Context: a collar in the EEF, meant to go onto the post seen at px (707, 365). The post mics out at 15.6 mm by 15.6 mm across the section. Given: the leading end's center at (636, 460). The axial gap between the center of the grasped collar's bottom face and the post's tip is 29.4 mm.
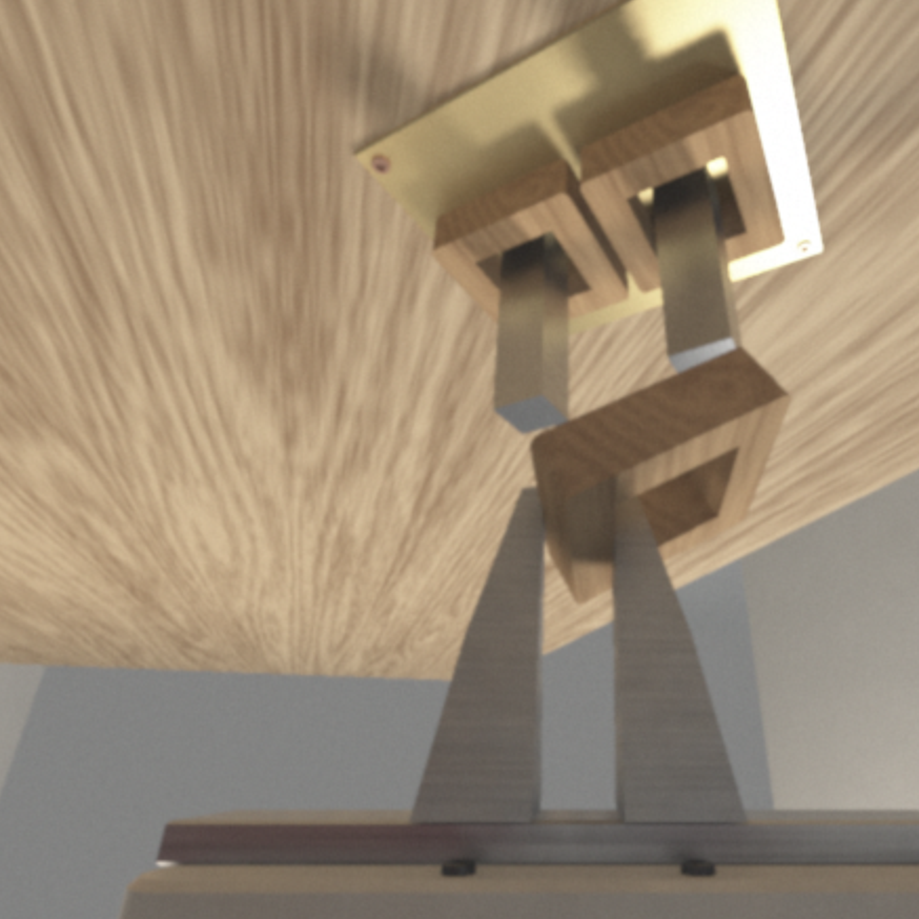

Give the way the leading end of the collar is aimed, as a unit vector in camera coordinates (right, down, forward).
[-0.47, -0.72, 0.51]

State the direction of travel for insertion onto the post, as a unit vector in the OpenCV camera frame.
[-0.01, -0.90, 0.44]

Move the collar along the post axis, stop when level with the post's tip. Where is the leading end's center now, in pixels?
(629, 350)

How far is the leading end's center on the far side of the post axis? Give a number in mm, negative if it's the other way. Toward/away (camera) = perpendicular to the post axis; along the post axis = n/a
-10

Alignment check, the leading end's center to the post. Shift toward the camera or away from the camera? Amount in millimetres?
10 mm away

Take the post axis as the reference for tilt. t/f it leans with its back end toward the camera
true

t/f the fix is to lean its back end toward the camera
false

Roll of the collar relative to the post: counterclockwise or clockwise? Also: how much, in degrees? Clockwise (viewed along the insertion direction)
27° clockwise

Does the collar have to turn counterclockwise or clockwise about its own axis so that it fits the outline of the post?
counterclockwise

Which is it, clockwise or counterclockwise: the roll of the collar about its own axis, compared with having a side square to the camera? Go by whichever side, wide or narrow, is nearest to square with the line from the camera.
clockwise

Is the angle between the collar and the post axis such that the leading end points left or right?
left
